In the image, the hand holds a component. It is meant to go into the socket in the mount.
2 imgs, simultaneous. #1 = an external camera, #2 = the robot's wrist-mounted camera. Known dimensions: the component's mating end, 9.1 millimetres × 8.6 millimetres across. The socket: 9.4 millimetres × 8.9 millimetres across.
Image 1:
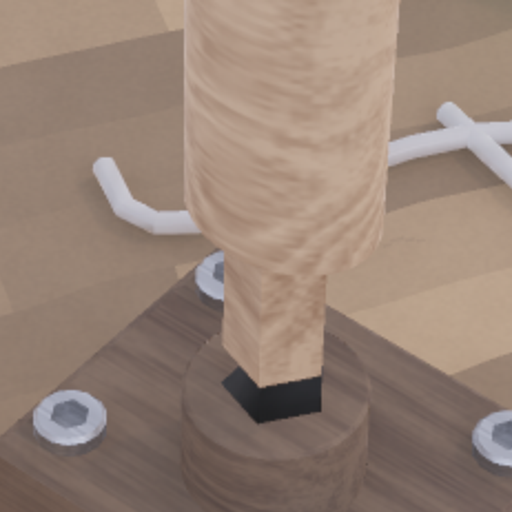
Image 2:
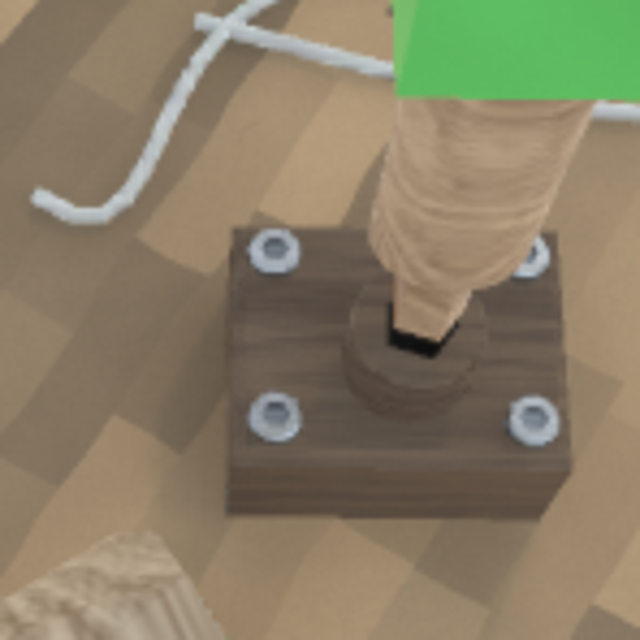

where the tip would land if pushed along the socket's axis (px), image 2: (419, 324)
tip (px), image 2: (425, 308)
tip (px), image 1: (277, 351)
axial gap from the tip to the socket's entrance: 4 mm
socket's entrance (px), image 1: (276, 385)
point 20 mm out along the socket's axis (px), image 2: (448, 241)
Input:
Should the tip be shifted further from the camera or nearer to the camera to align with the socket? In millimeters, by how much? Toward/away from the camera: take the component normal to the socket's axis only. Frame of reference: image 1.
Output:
0 mm
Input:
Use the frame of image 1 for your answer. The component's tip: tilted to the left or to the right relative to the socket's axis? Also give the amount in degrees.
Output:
0°
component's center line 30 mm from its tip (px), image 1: (287, 92)
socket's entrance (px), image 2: (419, 324)
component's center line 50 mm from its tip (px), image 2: (515, 42)
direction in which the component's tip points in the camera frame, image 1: [-0.03, 0.64, 0.77]
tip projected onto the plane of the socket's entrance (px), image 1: (276, 385)
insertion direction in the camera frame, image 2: [0.00, 0.29, 0.96]
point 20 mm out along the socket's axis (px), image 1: (282, 222)
